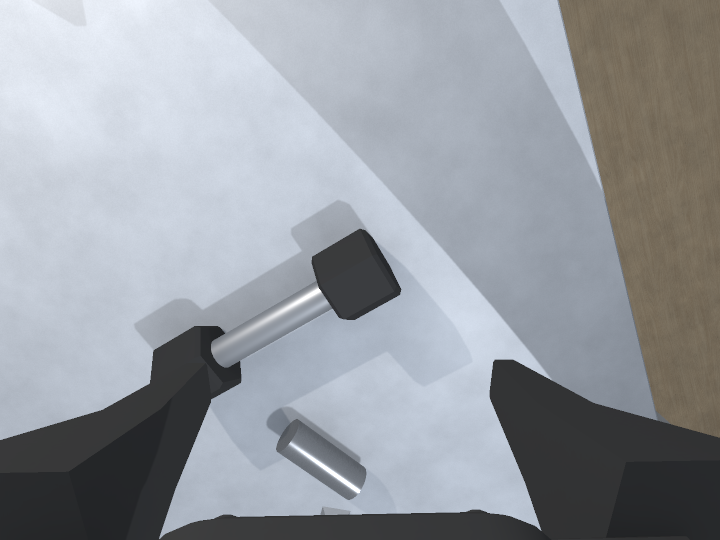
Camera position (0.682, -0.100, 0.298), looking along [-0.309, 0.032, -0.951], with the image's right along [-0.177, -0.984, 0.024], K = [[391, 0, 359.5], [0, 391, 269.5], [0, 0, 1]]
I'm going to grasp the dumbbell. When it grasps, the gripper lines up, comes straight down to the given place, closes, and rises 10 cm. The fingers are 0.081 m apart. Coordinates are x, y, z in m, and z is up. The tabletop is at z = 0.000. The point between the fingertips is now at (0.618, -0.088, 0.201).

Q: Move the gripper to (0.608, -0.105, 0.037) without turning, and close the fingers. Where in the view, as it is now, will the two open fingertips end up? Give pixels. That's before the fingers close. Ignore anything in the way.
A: (318, 251) and (435, 250)

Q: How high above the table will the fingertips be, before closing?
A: 0.037 m

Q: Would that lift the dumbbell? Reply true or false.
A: false
